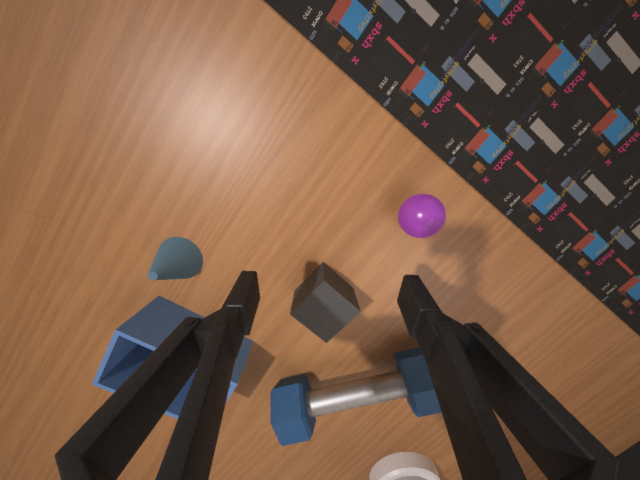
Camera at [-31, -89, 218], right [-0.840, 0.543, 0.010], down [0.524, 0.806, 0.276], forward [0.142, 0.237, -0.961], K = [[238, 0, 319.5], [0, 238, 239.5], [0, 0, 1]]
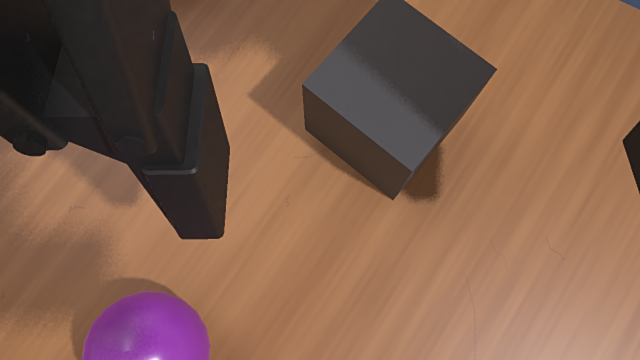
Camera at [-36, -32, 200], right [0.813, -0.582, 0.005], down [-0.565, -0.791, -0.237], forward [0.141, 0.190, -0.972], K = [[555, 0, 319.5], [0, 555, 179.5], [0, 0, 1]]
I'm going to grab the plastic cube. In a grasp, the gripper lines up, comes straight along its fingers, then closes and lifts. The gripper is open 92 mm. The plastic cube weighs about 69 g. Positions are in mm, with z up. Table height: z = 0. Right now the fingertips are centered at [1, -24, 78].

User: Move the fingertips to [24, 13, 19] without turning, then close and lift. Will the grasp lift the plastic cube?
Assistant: Yes.
